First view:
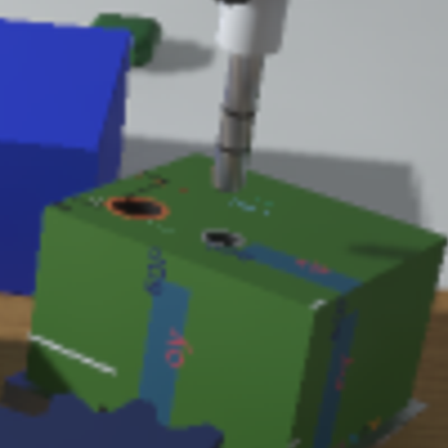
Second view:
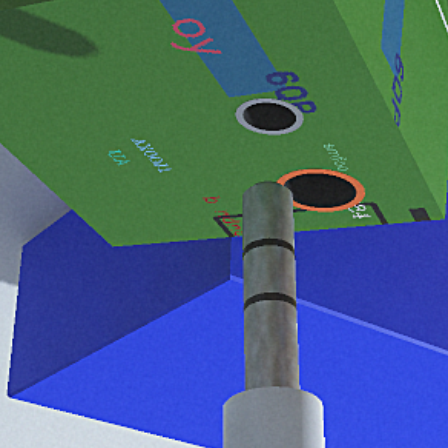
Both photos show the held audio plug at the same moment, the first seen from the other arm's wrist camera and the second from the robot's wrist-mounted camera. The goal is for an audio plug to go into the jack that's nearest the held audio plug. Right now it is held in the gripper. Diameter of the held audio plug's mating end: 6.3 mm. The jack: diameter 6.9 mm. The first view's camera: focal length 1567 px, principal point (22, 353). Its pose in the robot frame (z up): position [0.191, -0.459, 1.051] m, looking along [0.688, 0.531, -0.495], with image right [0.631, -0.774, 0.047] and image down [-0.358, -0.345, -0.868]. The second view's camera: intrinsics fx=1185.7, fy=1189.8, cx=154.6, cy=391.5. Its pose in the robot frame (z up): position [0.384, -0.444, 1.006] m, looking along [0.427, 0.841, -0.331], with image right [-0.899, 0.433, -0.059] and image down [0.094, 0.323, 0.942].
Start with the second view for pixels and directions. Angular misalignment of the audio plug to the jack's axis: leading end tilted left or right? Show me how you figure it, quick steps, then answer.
Leading end at (267, 191)
30 mm back along its center line: (272, 408)
If it were straight, that would be at (240, 418)
The difference has a component of 30.0 px right
At about 8.56 px/mm, that's 30.0 / 8.56 = 3.5 mm
Its tail end leans asin(3.5 / 30) = 7° that way, so its leading end points left
=> left

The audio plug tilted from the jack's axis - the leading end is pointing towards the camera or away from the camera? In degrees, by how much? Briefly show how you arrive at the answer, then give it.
If it were straight, the audio plug would be seen about 63° from end-on
It's seen about 55° from end-on
Its tail end leans 63 - 55 = 8° towards the camera, so its leading end points away from the camera
=> away, 8°
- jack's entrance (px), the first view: (222, 238)
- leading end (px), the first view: (227, 187)
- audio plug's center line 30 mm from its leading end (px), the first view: (249, 43)
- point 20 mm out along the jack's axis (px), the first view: (239, 140)
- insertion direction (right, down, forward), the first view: [-0.10, 0.89, 0.44]
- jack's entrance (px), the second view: (269, 116)
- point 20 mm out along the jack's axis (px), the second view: (252, 258)
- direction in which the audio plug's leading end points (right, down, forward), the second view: [0.02, -0.90, 0.43]
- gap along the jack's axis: 10.6 mm
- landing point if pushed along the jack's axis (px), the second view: (275, 117)
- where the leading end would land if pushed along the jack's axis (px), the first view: (219, 239)
